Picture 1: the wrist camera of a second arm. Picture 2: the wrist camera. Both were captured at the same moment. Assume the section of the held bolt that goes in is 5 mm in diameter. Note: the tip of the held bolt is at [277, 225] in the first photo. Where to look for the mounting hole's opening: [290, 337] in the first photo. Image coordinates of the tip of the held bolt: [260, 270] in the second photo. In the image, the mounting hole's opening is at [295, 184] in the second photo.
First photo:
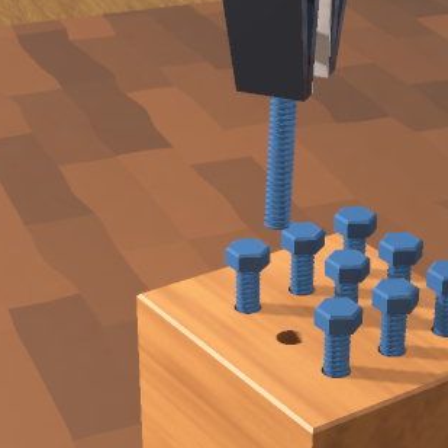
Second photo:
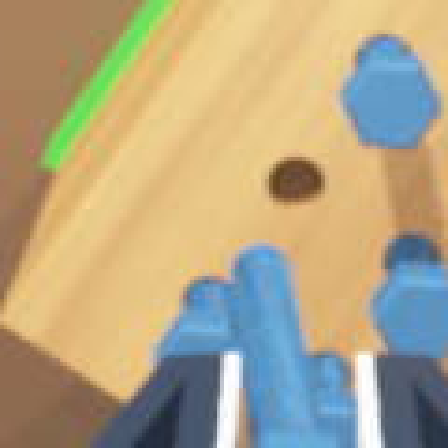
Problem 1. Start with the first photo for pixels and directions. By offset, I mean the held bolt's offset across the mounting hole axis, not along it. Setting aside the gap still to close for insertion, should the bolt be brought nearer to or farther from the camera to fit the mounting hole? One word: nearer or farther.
farther
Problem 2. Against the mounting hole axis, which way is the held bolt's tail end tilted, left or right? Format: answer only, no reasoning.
right
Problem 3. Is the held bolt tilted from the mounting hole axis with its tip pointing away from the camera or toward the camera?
toward
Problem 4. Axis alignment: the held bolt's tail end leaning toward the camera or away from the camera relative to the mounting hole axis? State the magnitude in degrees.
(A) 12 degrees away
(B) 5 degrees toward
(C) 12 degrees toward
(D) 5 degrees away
D
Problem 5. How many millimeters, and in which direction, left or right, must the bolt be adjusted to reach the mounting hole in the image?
3 mm, right
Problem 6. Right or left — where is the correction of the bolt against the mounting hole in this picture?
Right
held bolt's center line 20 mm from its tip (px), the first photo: [282, 120]
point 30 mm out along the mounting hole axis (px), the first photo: [293, 196]
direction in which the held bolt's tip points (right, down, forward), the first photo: [-0.05, 0.90, 0.43]
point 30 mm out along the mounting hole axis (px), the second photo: [295, 321]
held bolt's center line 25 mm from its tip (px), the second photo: [284, 425]
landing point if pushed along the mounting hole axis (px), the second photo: [266, 163]
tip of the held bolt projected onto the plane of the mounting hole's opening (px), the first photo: [275, 342]
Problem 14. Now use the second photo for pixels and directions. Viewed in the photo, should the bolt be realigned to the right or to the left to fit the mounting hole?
Right
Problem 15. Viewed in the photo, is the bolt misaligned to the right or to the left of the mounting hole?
Left
